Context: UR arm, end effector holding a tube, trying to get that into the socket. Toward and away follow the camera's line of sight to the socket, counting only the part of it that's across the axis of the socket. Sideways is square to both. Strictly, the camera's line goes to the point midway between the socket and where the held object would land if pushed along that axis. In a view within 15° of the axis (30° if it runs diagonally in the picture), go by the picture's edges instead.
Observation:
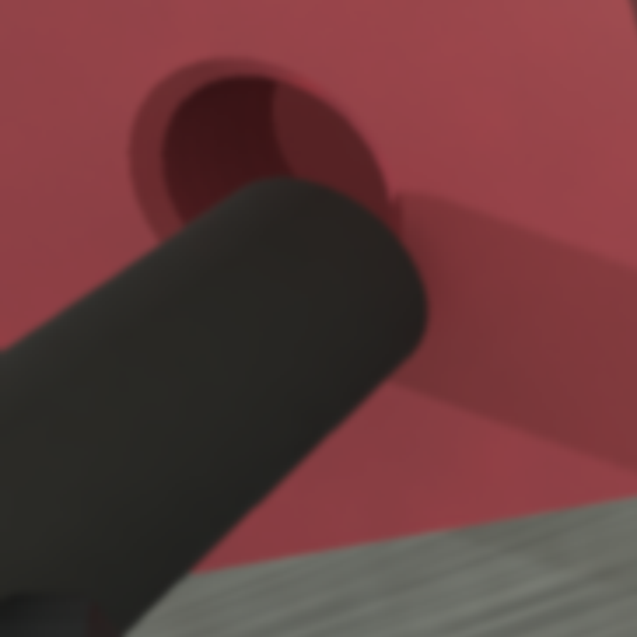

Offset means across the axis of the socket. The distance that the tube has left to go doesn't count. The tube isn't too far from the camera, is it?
No, it isn't.
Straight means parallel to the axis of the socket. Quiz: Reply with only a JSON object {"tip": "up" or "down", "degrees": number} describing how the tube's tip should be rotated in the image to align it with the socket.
{"tip": "down", "degrees": 3}
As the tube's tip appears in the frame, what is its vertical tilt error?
Tip tilted up
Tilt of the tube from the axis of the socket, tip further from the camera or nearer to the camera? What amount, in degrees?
10° nearer
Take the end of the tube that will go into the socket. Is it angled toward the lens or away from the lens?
Toward the lens
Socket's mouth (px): (267, 194)
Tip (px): (323, 279)
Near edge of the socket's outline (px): (352, 140)
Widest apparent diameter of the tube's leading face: 240 px
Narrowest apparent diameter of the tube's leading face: 161 px
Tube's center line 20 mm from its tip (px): (199, 380)
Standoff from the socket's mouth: 3.1 mm
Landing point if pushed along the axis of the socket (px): (337, 269)
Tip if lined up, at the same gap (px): (251, 203)
